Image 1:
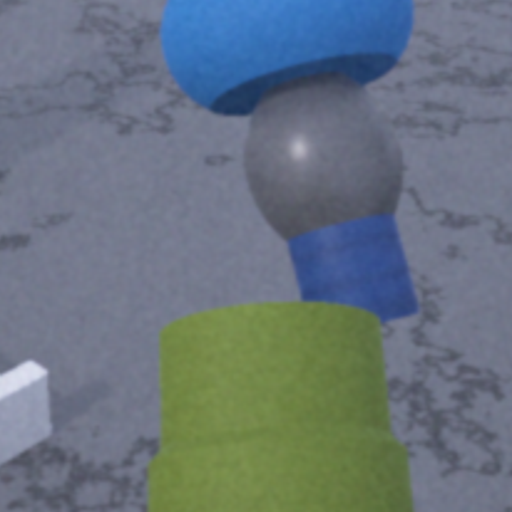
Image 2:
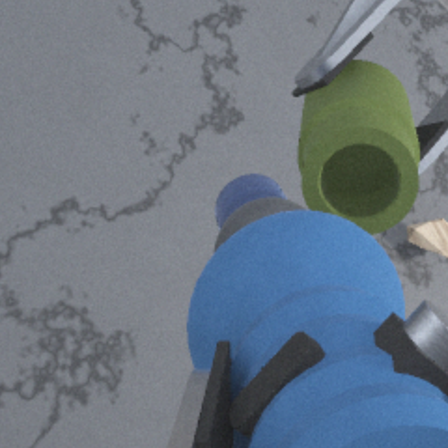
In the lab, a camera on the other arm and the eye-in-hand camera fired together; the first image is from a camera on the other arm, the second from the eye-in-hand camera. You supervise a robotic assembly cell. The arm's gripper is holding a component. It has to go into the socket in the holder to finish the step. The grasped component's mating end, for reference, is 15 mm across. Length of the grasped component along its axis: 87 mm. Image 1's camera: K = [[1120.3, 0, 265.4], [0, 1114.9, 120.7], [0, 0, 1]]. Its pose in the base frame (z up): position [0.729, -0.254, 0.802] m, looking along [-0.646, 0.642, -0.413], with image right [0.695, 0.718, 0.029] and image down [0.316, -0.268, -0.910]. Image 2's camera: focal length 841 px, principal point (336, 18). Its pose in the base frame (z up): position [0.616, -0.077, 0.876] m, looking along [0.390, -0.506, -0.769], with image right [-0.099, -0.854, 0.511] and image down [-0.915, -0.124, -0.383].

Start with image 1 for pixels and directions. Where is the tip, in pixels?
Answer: (366, 326)

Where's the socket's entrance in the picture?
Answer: (269, 331)

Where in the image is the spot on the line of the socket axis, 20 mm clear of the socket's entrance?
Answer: (260, 170)

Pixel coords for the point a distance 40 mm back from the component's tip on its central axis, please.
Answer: (292, 45)

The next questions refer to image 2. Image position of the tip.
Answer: (249, 205)

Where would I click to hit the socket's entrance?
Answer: (360, 182)

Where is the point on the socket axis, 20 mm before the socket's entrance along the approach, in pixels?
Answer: (362, 226)

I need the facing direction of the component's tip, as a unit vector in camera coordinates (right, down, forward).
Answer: [-0.28, -0.22, 0.94]

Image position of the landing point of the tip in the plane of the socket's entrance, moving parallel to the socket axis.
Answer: (252, 196)

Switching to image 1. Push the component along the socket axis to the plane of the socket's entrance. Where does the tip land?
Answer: (369, 361)

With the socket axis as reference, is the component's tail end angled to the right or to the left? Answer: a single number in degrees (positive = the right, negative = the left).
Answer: -10

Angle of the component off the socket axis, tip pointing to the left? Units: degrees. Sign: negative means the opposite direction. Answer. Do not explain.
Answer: -10

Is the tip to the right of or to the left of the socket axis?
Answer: Right

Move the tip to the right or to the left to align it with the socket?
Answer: Left

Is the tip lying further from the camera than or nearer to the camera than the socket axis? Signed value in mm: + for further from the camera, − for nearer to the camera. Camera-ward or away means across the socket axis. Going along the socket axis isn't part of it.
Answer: +20.3

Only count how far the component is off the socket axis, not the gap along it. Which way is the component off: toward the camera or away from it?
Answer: Away from the camera, 20.3 mm.

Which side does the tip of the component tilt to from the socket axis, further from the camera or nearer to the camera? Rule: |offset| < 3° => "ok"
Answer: Further

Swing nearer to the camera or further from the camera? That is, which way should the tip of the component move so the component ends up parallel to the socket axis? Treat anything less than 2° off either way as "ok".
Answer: Nearer

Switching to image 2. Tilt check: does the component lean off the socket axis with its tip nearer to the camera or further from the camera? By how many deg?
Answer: Further, 2°

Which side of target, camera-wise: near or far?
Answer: Far.

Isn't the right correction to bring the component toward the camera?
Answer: Yes
